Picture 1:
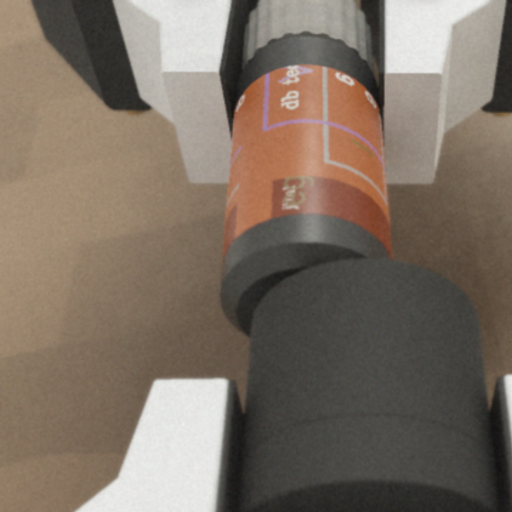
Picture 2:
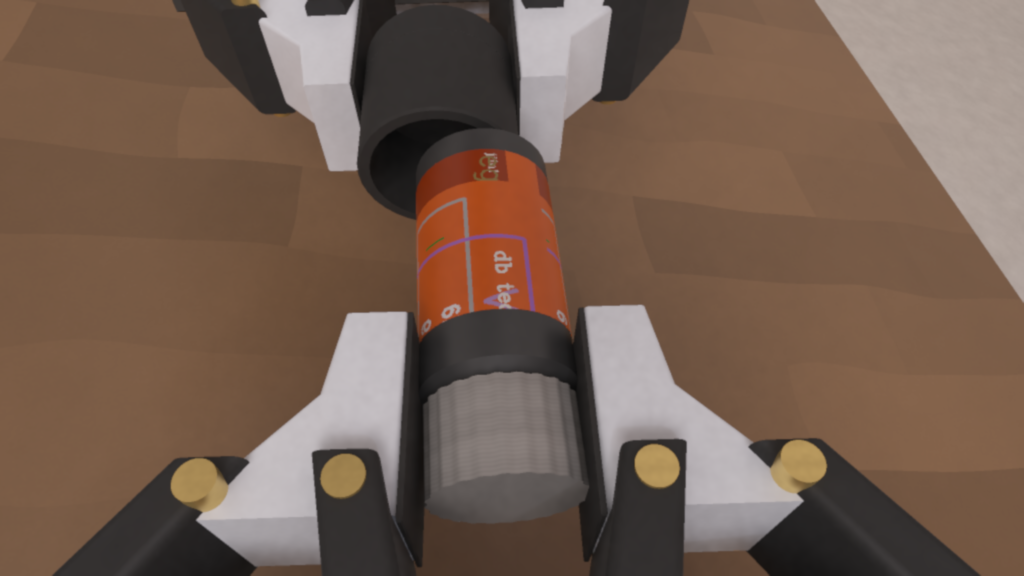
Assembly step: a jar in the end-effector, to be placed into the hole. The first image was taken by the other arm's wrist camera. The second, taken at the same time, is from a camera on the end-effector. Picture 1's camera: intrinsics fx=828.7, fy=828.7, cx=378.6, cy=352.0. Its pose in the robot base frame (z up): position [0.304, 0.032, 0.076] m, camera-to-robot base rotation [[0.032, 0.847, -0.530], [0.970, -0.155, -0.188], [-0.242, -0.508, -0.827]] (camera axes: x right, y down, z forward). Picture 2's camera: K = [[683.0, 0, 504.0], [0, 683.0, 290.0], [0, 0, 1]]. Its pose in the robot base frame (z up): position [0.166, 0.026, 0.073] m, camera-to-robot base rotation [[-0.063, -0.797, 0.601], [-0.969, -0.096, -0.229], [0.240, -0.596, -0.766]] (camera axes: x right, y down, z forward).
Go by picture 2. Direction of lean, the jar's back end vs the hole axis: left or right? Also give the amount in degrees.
2 deg right
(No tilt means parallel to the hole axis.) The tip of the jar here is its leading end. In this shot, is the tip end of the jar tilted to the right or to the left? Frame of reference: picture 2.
It's tilted to the left.
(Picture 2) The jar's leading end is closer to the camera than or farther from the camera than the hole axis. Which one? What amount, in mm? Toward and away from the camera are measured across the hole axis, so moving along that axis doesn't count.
2.1 mm closer
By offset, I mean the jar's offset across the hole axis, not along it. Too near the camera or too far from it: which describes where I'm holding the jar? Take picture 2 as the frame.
Too near the camera.
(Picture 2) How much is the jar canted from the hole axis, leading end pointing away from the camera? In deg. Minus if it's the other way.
-1
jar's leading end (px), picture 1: (308, 314)
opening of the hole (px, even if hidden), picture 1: (365, 331)
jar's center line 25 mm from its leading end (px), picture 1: (308, 169)
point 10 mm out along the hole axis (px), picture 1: (364, 267)
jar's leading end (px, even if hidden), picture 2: (480, 167)
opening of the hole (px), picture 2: (439, 172)
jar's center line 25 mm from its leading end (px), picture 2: (491, 296)
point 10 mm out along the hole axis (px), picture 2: (439, 218)
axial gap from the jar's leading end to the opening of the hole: 1.2 mm
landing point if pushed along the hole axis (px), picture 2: (480, 162)
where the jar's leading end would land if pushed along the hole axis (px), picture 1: (307, 322)
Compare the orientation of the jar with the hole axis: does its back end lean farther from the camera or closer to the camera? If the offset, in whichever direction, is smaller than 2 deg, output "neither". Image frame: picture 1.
neither
